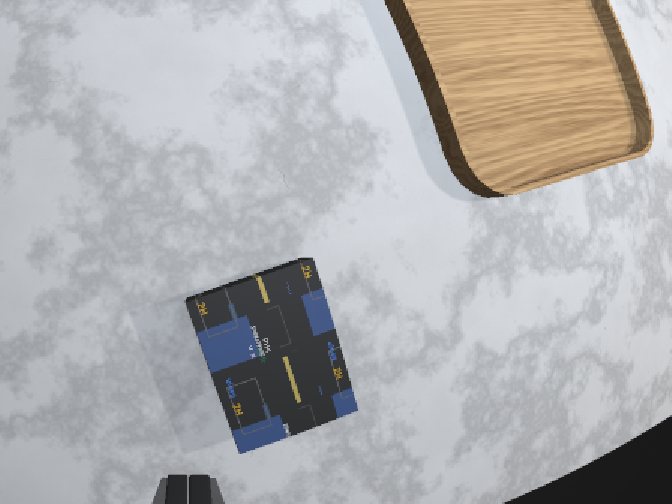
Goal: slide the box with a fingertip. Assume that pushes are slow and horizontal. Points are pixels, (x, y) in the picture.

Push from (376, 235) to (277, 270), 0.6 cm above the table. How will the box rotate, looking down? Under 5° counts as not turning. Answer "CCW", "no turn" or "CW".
CCW
